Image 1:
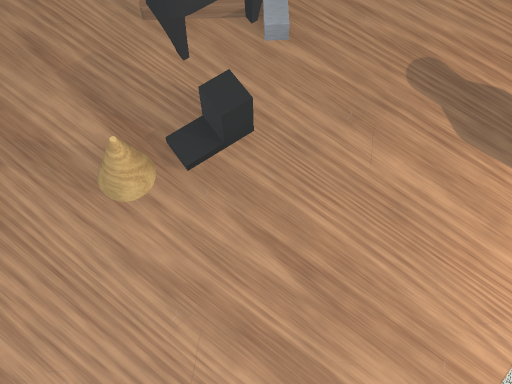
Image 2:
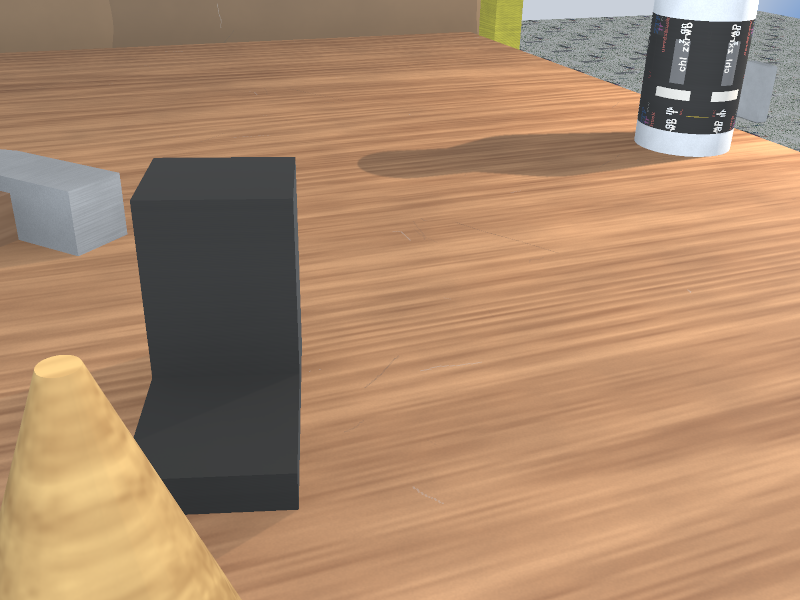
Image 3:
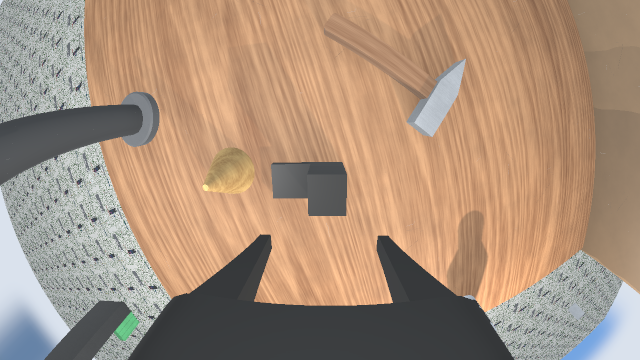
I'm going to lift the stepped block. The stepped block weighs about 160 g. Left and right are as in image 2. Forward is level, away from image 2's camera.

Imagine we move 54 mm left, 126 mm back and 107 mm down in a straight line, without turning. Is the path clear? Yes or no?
Yes
